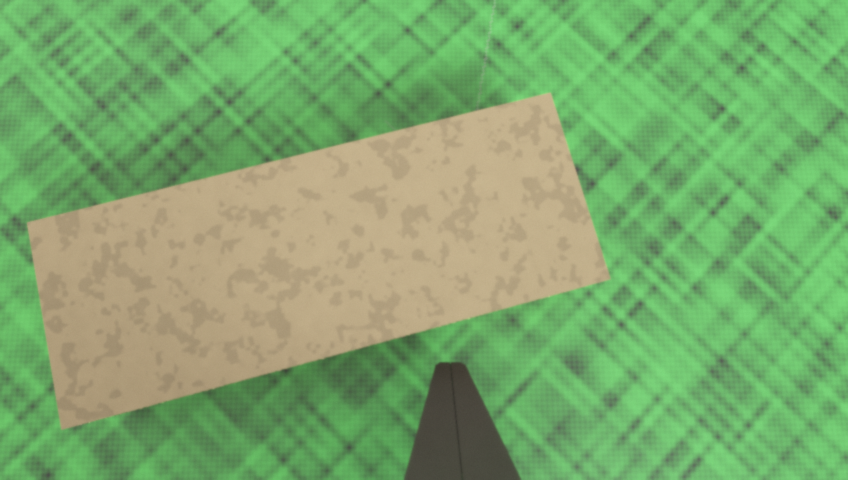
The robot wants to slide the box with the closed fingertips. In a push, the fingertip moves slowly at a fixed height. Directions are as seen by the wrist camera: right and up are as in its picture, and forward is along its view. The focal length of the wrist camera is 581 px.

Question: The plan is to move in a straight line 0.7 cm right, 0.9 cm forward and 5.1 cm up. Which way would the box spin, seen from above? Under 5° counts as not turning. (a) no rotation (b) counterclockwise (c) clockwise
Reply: b
